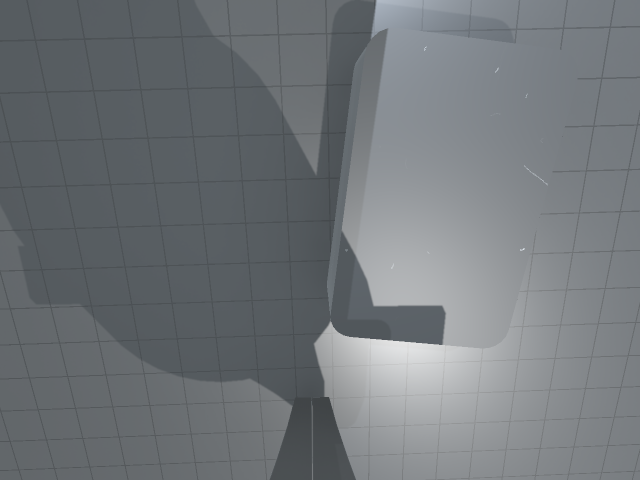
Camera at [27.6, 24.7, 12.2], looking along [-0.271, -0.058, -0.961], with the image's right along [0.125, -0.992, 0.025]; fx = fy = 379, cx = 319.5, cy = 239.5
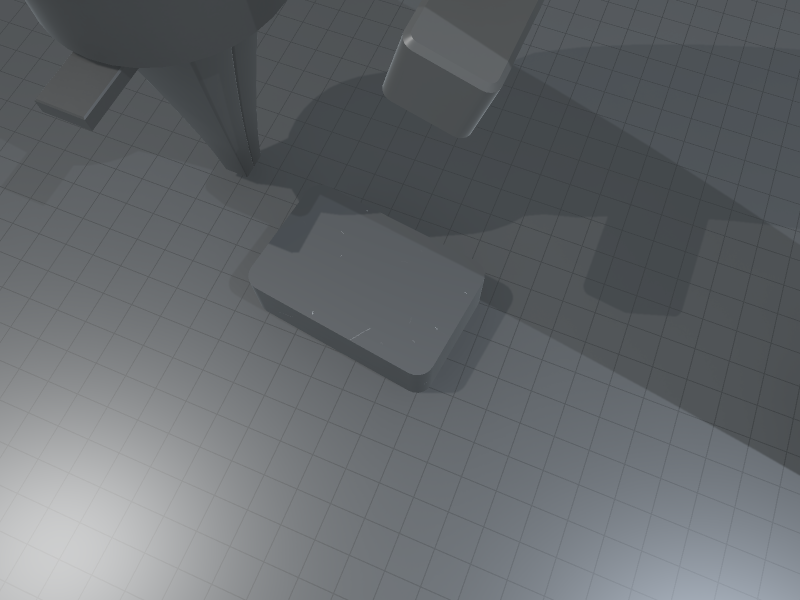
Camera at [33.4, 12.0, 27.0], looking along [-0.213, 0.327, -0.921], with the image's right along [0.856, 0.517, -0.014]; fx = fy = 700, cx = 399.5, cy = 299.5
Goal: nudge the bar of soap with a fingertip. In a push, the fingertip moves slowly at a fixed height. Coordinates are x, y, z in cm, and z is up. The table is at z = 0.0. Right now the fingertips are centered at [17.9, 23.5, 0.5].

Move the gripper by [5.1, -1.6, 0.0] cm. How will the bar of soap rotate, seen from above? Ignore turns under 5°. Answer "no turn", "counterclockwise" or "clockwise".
no turn
